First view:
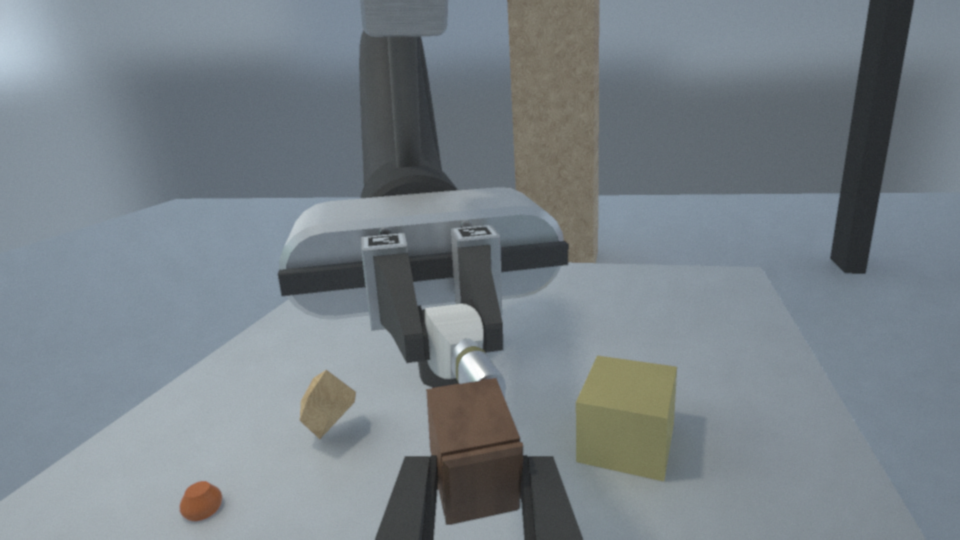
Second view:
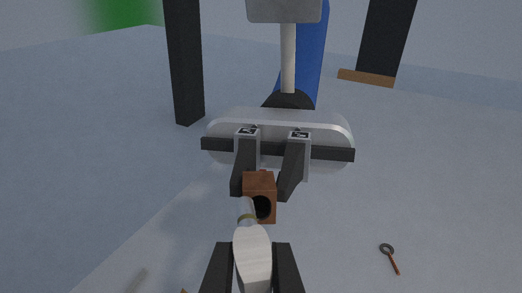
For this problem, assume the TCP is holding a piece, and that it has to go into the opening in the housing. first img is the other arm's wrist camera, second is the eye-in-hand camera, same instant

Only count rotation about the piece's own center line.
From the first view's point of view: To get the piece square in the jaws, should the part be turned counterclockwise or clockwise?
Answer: counterclockwise
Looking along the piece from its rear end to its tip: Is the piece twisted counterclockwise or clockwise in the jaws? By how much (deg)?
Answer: counterclockwise, 3.6°
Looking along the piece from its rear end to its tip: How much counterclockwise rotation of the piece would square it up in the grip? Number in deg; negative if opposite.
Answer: -3.6
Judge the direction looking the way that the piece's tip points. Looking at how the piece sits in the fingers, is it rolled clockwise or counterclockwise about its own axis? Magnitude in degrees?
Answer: counterclockwise, 3.6°
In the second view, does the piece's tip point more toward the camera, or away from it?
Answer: away
